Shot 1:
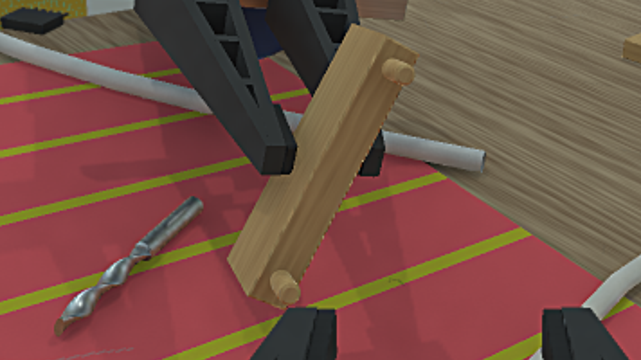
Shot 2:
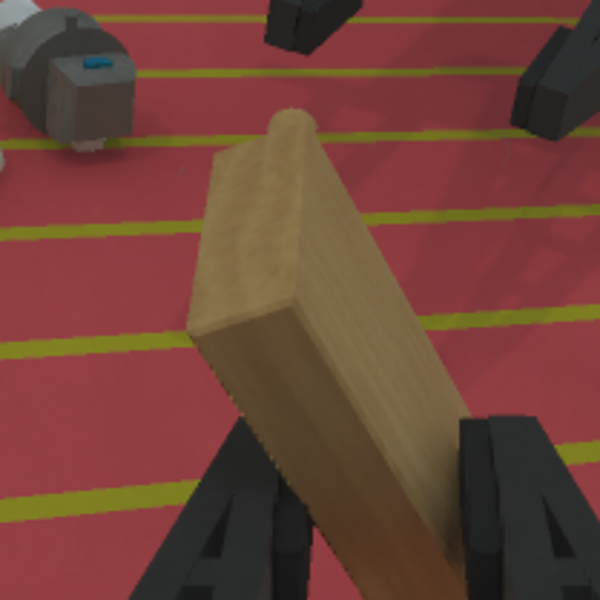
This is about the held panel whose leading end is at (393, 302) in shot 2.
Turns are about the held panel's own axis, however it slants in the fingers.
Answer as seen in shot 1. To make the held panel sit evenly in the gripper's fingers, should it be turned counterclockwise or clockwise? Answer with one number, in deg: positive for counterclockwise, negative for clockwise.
23

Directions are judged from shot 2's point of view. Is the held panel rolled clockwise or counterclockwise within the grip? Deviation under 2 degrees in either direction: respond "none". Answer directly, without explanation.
Counterclockwise

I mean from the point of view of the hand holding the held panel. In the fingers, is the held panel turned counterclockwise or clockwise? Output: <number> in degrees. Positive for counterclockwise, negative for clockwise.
23
